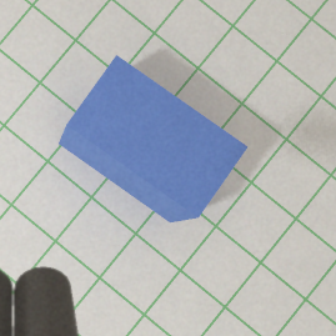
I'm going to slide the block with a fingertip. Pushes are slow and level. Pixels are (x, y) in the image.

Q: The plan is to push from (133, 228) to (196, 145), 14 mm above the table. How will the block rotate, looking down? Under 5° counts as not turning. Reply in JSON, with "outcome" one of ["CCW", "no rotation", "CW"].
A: {"outcome": "CCW"}
